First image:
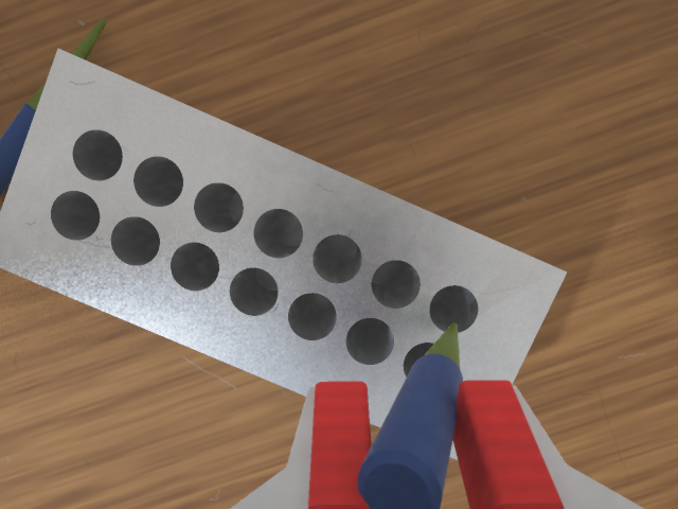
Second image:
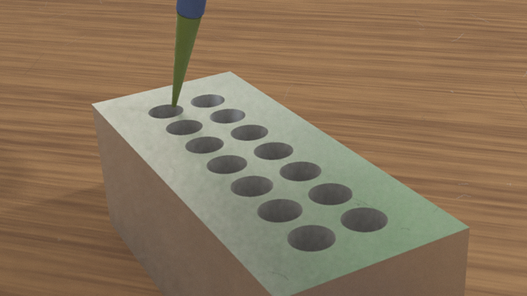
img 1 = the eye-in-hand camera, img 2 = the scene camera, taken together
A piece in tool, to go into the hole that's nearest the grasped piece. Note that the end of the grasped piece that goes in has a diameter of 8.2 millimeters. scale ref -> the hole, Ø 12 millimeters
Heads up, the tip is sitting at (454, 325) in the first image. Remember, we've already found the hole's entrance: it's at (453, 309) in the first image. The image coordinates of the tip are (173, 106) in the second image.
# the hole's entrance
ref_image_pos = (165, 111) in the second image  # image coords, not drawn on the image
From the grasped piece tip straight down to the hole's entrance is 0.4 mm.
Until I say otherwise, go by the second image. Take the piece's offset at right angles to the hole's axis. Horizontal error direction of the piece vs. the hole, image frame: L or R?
R
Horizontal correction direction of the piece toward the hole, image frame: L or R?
L
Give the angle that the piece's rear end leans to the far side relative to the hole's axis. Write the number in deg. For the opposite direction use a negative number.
-12
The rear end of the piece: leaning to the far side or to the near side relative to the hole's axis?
near side
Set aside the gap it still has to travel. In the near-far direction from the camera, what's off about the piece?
It's too far from the camera.
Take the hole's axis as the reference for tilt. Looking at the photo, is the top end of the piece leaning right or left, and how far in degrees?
Right, 13°
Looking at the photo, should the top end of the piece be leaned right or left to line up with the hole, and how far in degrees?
Left, 13°
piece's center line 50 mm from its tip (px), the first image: (425, 409)
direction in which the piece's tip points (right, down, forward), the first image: [0.31, -0.12, 0.94]
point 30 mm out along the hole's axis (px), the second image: (156, 26)
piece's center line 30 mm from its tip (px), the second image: (186, 30)
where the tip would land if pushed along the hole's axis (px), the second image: (173, 107)
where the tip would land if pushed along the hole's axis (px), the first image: (453, 325)
